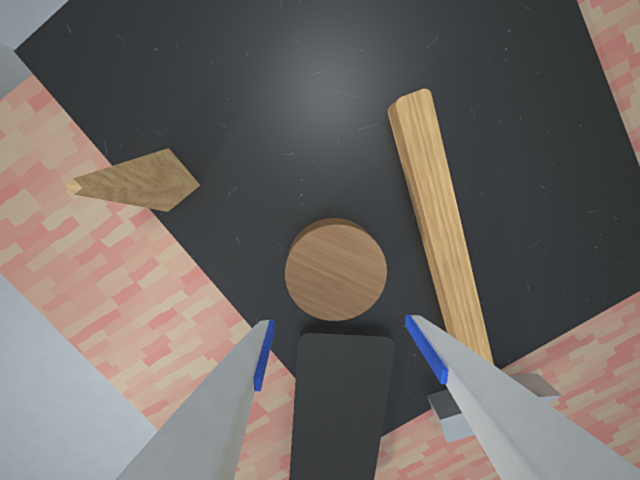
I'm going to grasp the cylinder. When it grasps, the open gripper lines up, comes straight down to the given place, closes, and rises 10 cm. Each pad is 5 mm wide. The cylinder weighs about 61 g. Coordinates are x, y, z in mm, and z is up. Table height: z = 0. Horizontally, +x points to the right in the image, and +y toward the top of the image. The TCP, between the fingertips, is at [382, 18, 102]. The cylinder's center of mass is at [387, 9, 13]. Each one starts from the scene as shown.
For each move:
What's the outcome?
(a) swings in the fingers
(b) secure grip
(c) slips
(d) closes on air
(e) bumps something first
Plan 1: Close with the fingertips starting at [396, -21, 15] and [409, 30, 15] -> e
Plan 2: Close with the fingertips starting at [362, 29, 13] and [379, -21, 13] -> e
